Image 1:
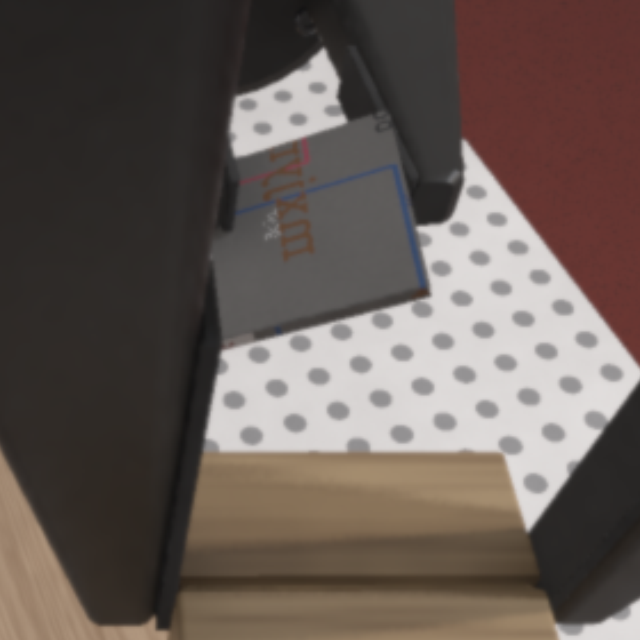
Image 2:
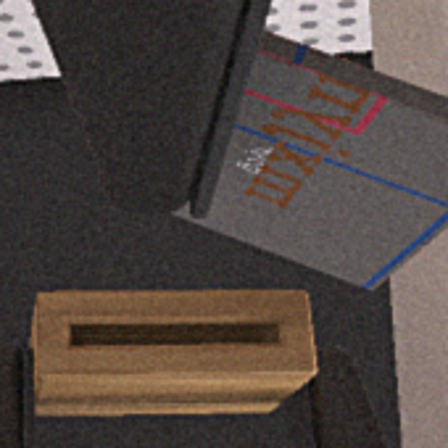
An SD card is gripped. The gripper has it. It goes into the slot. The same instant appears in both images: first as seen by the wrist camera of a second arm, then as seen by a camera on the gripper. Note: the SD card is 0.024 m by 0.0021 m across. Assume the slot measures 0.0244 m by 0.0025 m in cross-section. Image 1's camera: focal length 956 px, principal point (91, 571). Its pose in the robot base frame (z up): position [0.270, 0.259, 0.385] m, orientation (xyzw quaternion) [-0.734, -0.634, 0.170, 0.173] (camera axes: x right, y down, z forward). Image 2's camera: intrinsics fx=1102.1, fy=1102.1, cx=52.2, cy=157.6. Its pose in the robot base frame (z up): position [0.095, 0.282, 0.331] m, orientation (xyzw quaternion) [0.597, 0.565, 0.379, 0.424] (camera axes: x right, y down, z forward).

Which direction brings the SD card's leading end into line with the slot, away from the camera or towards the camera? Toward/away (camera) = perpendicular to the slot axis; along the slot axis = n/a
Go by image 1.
towards
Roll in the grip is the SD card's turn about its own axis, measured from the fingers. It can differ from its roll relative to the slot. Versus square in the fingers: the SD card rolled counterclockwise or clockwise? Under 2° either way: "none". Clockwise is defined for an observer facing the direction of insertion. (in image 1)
clockwise
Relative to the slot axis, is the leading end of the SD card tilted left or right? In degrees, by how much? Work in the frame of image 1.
left, 2°
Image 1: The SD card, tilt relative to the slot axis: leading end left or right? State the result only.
left
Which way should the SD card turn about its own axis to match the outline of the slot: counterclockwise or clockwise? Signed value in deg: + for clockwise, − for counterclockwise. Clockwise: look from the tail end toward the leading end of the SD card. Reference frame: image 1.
-22
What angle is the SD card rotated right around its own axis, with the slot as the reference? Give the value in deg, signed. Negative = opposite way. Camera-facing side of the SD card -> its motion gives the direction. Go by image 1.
-22
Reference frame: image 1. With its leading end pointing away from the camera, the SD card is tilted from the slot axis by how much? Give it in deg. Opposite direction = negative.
-1
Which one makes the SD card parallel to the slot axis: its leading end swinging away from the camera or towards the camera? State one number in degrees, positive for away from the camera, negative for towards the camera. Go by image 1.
+1
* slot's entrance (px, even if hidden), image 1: (324, 481)
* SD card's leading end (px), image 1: (322, 319)
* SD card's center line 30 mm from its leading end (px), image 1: (296, 155)
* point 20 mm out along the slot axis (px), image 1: (298, 333)
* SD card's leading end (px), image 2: (254, 235)
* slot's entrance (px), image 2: (176, 332)
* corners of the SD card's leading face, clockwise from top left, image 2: (140, 181), (377, 271), (371, 291), (133, 200)
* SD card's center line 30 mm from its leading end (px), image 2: (359, 93)
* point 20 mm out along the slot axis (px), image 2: (207, 280)
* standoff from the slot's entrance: 25 mm
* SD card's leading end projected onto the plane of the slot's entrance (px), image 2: (207, 308)
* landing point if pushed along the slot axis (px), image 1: (356, 498)
